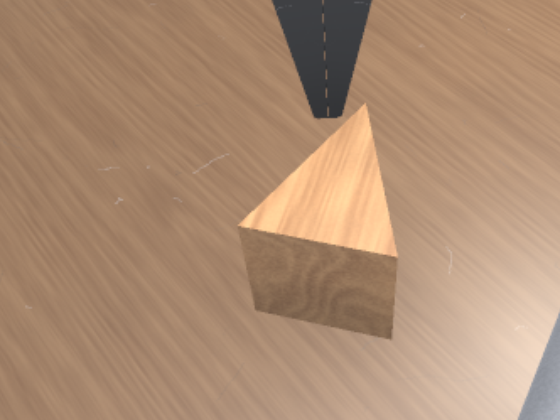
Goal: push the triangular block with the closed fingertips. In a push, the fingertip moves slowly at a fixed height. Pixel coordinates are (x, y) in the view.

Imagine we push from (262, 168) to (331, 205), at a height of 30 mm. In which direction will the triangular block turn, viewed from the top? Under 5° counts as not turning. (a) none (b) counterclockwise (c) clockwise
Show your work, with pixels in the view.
In the view, it goes mostly right.
The center of mass is at (336, 237). Projected to the push's height, it's at (335, 222).
The push's line passes above the center of mass.
Pushing right, above the center of mass, turns it clockwise.
Answer: c
